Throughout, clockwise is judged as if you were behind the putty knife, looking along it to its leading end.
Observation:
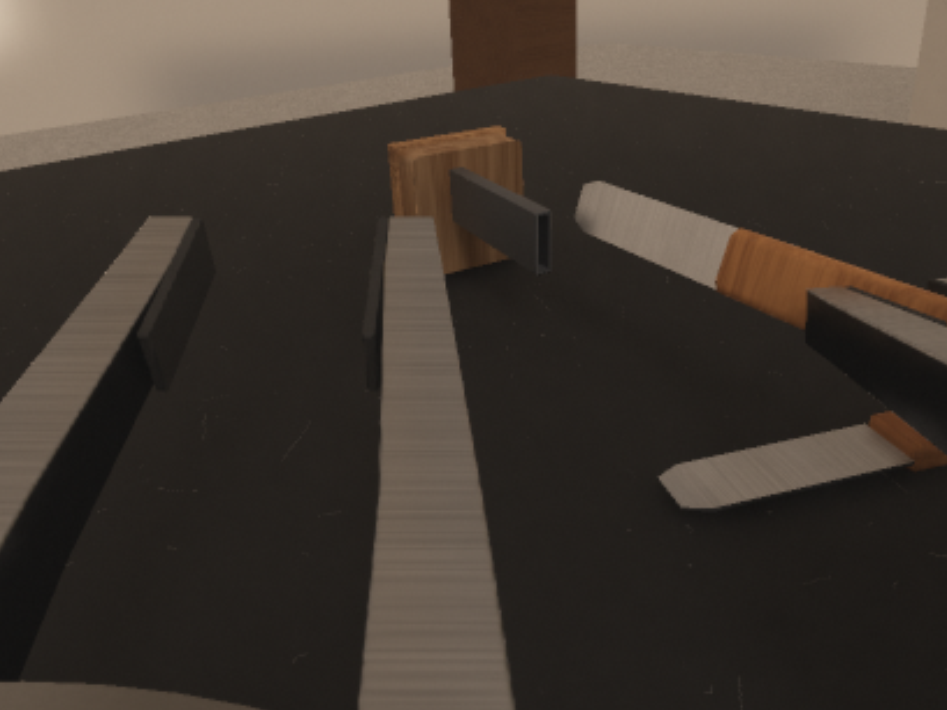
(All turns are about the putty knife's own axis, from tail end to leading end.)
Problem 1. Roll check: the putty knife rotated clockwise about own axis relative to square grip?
yes
